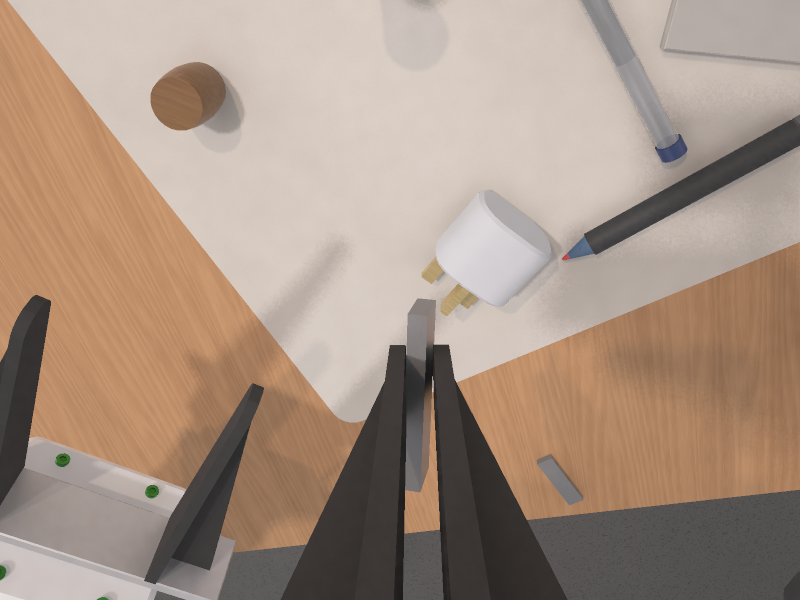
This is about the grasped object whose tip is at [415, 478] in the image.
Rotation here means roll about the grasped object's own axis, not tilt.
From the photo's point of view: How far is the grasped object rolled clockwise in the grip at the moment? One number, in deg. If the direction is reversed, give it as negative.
11.5
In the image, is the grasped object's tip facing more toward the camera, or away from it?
Away
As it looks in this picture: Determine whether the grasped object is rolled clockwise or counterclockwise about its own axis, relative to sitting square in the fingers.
Clockwise
